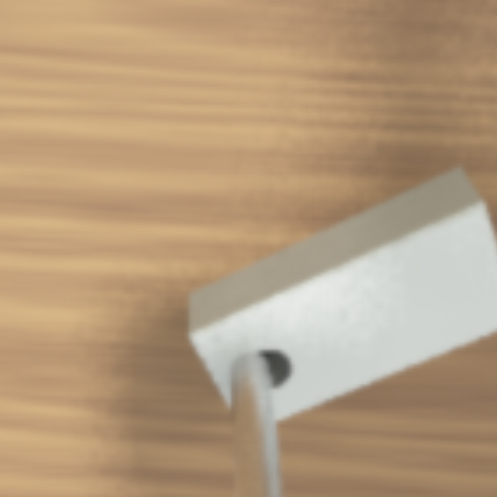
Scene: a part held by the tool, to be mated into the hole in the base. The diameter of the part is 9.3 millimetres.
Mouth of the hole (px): (268, 369)
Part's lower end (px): (249, 370)
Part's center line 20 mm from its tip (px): (253, 419)
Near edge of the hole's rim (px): (266, 349)
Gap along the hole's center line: 3.0 mm
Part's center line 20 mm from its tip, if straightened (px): (253, 419)
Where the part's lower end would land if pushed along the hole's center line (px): (248, 364)

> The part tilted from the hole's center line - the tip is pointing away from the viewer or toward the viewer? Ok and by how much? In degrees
0.0°

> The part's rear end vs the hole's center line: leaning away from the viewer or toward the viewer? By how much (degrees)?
0.0°

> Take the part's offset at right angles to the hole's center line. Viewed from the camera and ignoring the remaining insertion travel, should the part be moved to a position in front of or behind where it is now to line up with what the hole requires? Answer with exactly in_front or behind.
behind

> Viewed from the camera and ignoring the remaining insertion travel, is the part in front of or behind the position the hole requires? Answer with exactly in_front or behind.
in_front
